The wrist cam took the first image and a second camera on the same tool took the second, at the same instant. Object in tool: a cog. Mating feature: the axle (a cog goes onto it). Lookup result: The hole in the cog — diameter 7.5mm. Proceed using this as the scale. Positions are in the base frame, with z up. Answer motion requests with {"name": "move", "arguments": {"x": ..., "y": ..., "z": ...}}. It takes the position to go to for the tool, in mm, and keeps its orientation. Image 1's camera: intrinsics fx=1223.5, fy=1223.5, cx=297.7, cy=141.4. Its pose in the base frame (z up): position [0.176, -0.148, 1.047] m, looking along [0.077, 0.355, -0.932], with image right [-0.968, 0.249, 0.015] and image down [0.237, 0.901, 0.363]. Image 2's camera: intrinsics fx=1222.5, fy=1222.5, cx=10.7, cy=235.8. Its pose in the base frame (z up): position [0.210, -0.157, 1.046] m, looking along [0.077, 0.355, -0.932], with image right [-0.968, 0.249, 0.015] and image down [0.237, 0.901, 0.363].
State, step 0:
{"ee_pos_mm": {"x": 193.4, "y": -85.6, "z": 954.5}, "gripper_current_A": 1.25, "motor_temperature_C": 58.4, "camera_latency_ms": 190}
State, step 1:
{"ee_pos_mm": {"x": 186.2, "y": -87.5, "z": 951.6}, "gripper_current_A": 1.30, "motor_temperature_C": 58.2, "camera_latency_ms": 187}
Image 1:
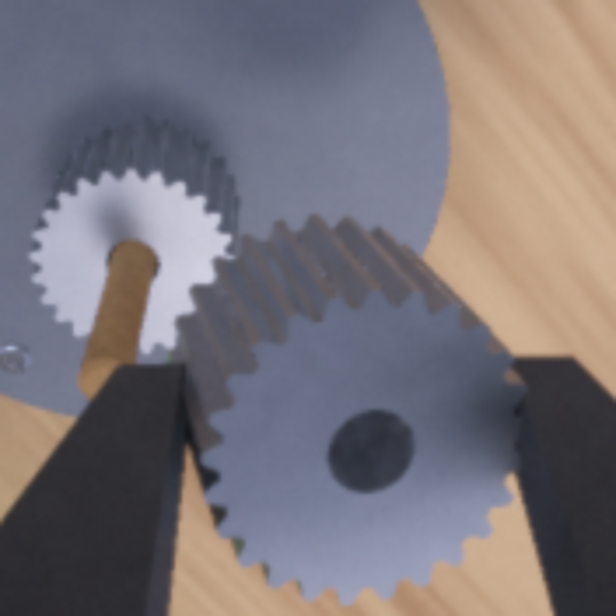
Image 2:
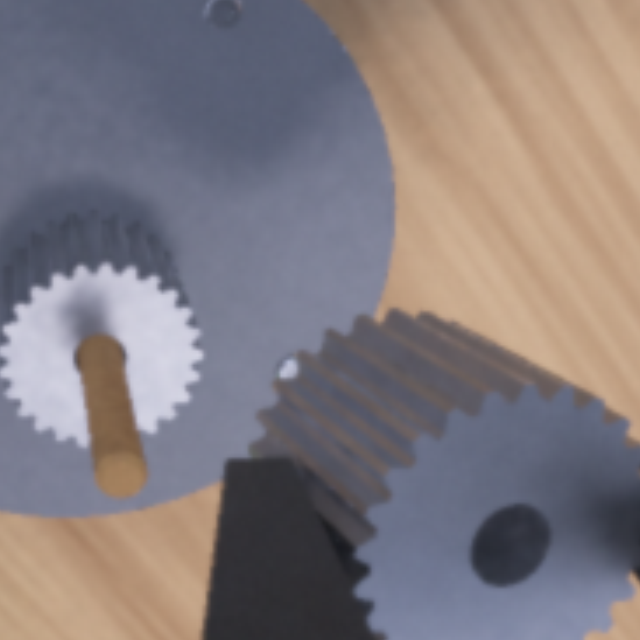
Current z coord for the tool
951.6
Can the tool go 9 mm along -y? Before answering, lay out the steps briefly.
Now at {"x": 186.2, "y": -87.5, "z": 951.6}
Move by {"x": 0.0, "y": -9.0, "z": 0.0}
x: 186.2 + 0.0 = 186.2
y: -87.5 - 9.0 = -96.5
z: 951.6 + 0.0 = 951.6
Answer: {"name": "move", "arguments": {"x": 186.2, "y": -96.5, "z": 951.6}}
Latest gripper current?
1.30 A
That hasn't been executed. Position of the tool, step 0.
{"x": 193.4, "y": -85.6, "z": 954.5}
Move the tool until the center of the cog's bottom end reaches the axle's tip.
{"name": "move", "arguments": {"x": 212.2, "y": -79.7, "z": 935.2}}
